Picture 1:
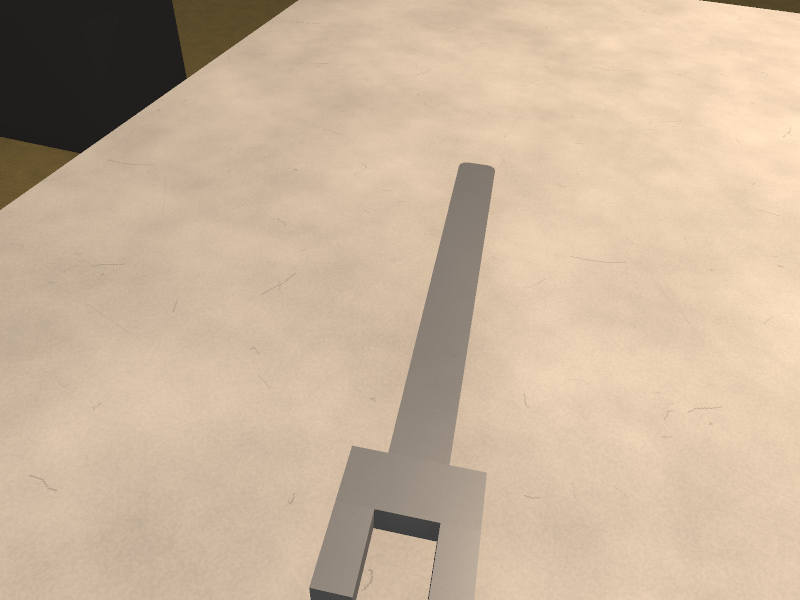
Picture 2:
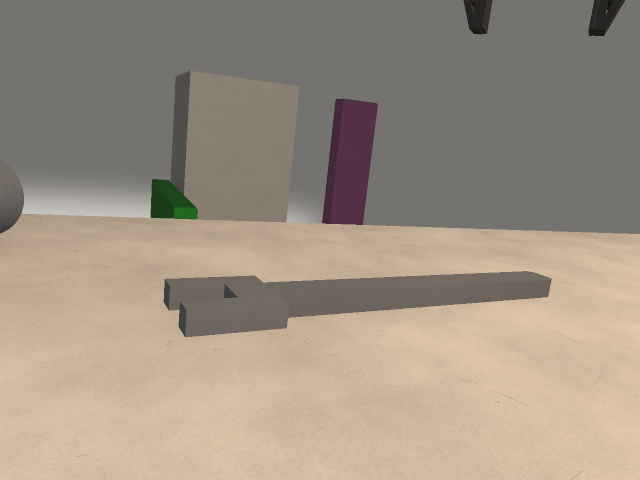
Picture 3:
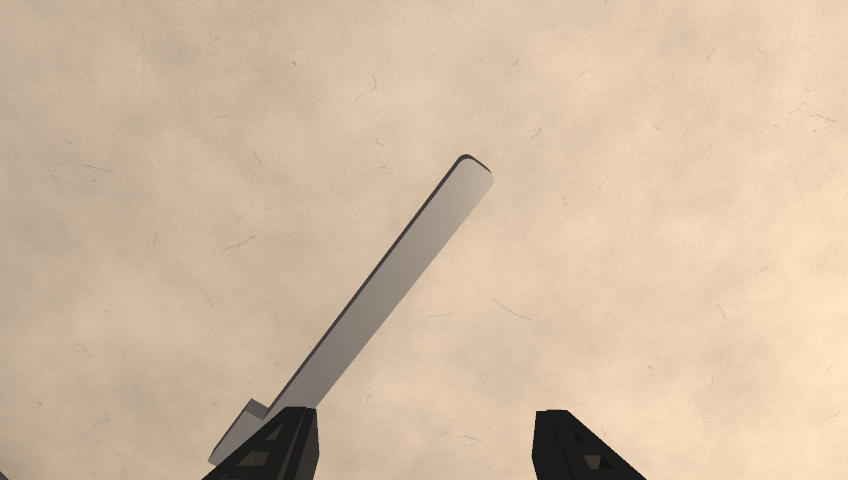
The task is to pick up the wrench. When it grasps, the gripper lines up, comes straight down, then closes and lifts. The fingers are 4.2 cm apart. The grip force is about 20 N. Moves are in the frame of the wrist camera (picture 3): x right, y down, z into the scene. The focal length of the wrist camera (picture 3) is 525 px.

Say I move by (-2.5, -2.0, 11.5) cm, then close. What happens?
A finger hits the wrench on the way in.

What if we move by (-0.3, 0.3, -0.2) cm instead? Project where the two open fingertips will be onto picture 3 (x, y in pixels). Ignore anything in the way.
(303, 450) and (521, 452)

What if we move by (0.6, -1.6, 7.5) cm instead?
(381, 302) and (505, 303)

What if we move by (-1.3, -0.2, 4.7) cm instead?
(307, 364) and (454, 366)

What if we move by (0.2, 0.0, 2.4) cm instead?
(347, 394) and (521, 396)
